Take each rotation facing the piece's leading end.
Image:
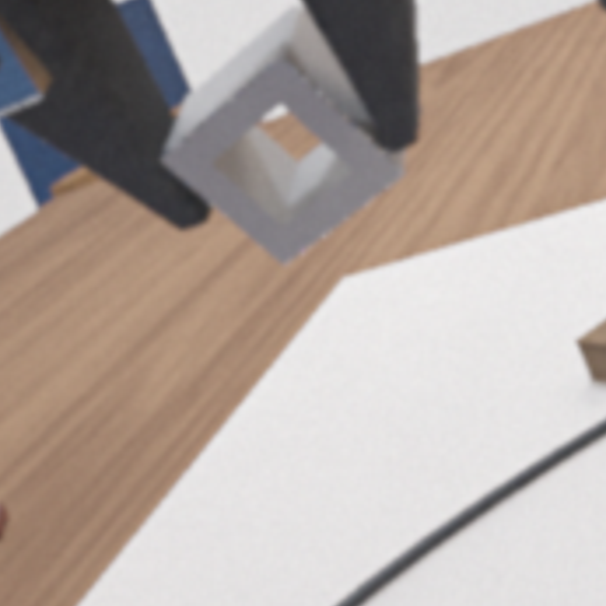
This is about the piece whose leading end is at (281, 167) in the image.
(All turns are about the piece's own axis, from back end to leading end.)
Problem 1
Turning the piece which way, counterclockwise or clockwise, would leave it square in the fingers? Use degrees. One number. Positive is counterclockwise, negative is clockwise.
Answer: -18
